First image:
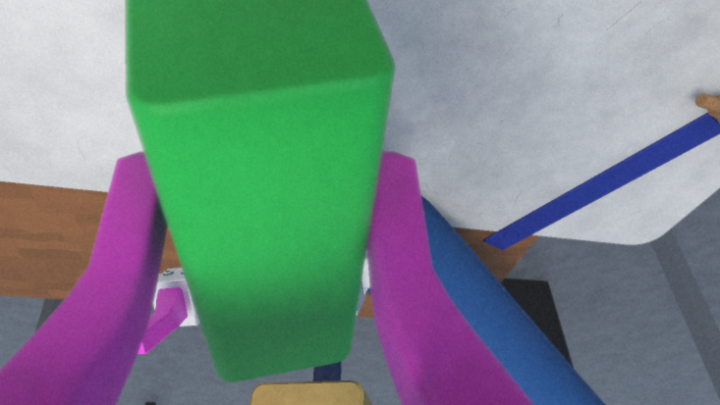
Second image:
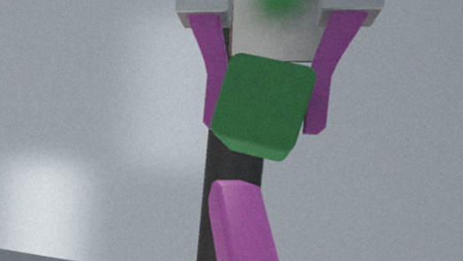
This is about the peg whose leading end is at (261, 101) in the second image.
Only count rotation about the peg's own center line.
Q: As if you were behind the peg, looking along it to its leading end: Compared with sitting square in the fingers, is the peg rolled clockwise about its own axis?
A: No
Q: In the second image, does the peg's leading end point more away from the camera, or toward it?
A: Toward
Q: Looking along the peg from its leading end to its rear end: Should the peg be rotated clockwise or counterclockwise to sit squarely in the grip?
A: Counterclockwise
